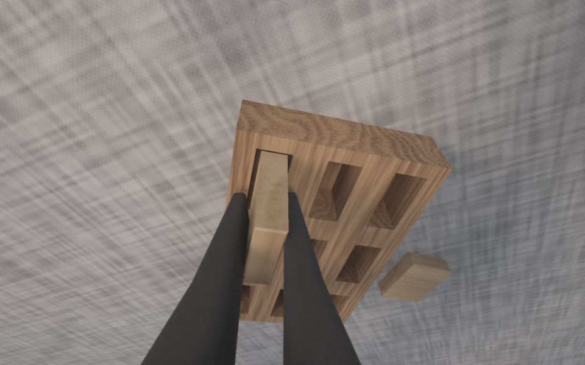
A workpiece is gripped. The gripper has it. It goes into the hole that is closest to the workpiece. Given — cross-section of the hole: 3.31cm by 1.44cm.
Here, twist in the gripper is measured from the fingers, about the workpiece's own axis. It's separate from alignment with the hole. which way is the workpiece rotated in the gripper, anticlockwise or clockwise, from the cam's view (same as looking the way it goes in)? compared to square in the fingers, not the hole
clockwise
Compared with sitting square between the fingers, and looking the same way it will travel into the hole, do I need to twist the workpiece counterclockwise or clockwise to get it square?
counterclockwise
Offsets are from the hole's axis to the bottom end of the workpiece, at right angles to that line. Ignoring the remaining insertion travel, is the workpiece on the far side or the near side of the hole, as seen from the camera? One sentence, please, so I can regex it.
It is on the near side.
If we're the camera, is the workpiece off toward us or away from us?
toward us
